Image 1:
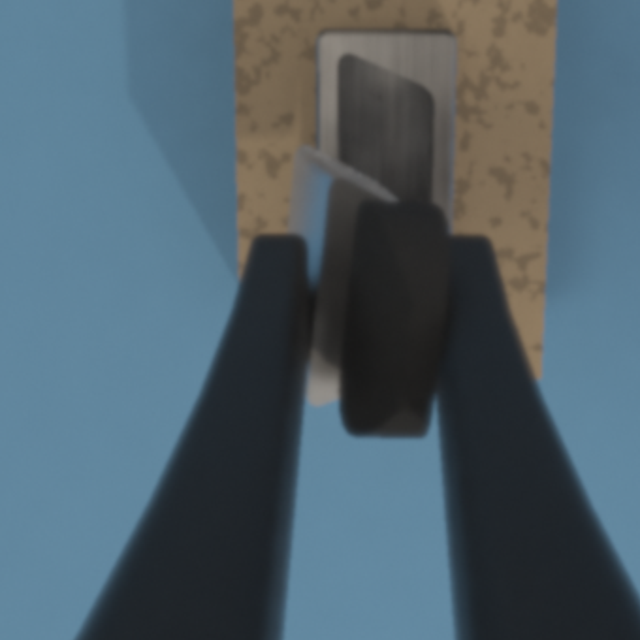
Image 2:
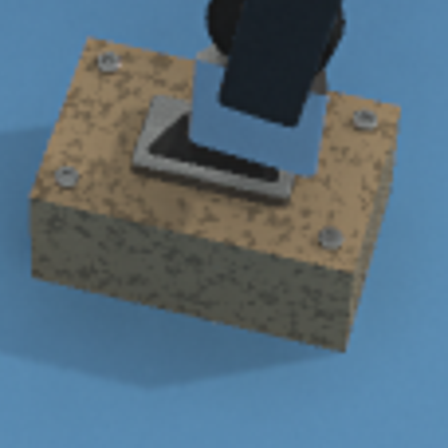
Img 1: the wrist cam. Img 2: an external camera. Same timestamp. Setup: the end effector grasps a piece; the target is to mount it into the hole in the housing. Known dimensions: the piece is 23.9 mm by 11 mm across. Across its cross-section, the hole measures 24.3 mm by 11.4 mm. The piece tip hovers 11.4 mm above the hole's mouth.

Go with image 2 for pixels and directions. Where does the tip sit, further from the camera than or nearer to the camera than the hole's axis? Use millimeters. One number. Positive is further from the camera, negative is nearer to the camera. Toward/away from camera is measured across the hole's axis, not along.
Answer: -7.7
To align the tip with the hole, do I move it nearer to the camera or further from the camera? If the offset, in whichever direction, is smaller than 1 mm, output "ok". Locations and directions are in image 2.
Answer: Further
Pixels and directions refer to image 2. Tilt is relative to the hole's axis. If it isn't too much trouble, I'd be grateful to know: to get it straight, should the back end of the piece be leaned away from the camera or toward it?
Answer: Toward
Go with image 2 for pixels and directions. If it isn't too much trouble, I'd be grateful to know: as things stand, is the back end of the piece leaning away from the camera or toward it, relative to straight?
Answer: Away
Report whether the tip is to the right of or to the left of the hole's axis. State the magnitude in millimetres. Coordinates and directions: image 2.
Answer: 7.1 mm right
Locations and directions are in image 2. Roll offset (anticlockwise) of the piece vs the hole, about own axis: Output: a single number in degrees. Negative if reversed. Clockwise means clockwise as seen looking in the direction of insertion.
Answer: -6
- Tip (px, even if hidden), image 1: [331, 250]
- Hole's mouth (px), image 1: [385, 156]
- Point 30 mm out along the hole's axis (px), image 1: [387, 214]
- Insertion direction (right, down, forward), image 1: [0.03, -0.28, 0.96]
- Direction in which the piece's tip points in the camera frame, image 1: [-0.21, -0.28, 0.94]
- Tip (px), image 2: [259, 142]
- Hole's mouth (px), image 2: [219, 144]
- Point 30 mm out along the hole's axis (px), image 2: [224, 38]
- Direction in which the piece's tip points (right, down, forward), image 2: [-0.04, 0.76, 0.64]
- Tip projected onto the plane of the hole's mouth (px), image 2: [257, 181]
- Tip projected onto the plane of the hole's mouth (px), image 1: [334, 226]
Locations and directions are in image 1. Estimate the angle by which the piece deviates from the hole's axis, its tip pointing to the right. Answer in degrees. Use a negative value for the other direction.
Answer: -14
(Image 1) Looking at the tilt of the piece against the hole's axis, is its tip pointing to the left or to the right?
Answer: Left
